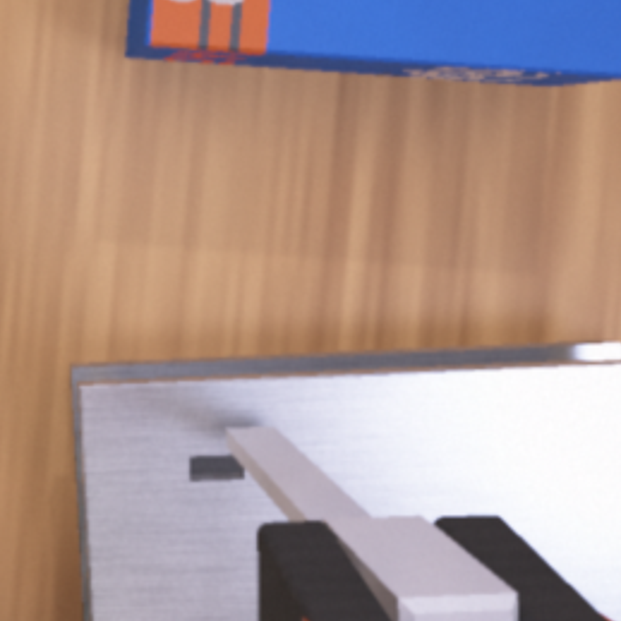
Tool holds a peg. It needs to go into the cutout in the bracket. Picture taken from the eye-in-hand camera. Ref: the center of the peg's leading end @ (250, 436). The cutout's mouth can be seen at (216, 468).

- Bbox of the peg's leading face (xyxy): [225, 426, 275, 447]
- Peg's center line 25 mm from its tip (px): (301, 490)
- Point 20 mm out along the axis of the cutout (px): (248, 512)
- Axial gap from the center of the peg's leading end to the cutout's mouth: 2 mm
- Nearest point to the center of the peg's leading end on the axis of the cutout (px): (220, 472)
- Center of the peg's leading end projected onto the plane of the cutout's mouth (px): (246, 432)
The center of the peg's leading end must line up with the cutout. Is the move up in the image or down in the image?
Down
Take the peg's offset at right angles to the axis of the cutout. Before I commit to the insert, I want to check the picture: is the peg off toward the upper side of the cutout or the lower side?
It's off toward the upper side in the picture.
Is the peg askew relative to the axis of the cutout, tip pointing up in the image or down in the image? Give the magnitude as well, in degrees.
0.0 deg
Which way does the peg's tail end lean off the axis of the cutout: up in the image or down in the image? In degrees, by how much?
0.0 deg
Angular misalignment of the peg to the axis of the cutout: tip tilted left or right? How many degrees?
Left, 1.1 deg
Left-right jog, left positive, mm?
5 mm
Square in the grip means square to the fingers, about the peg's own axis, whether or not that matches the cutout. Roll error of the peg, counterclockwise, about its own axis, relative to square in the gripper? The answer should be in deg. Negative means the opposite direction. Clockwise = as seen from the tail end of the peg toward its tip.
0.0
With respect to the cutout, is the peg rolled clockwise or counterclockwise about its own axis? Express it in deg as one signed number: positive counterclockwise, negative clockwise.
0.0
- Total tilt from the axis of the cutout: 1.1 deg
